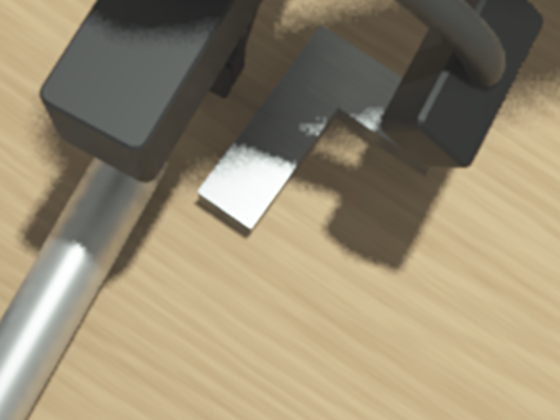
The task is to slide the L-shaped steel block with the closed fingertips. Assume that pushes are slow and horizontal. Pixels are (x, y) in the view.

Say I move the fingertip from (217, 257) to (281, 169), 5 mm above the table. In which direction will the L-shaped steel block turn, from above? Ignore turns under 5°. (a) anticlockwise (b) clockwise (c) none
c
